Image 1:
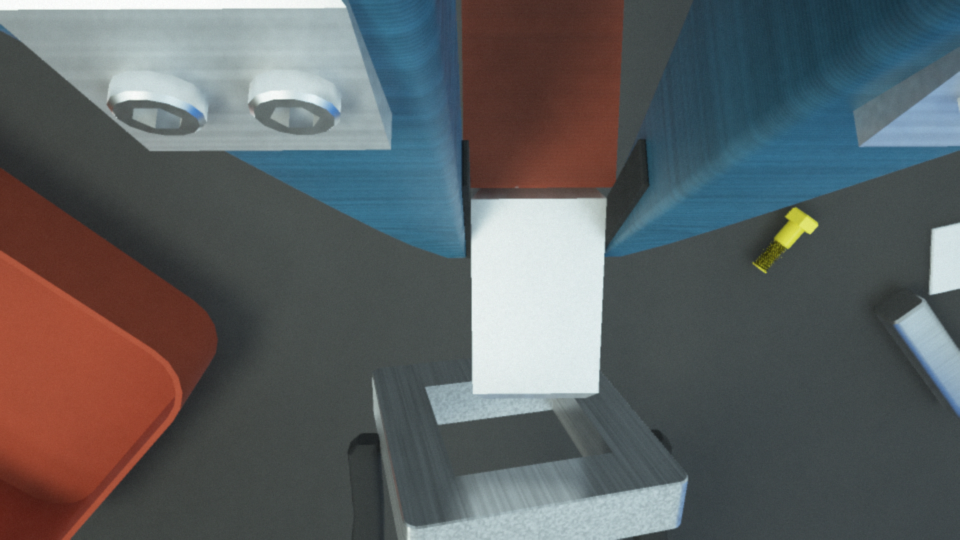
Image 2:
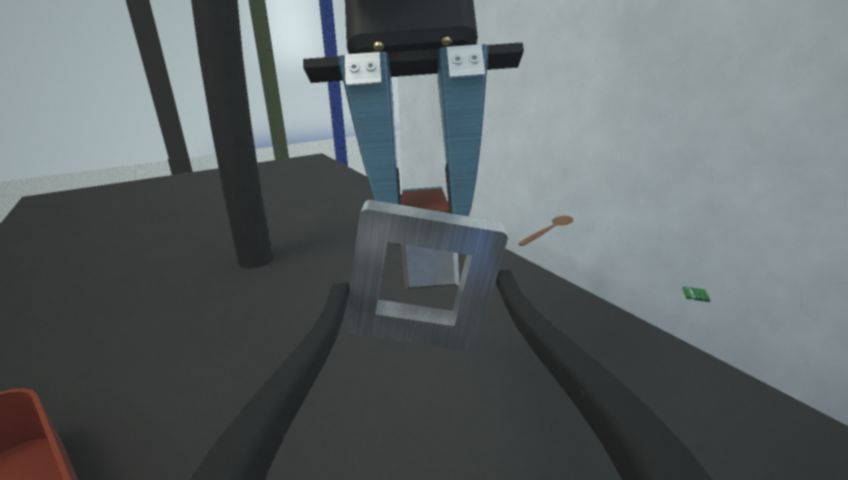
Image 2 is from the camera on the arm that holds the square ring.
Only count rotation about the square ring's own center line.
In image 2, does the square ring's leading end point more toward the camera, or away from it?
away

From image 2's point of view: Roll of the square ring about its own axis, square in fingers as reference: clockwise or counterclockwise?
clockwise

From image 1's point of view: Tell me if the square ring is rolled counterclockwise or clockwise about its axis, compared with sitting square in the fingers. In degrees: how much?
14° counterclockwise
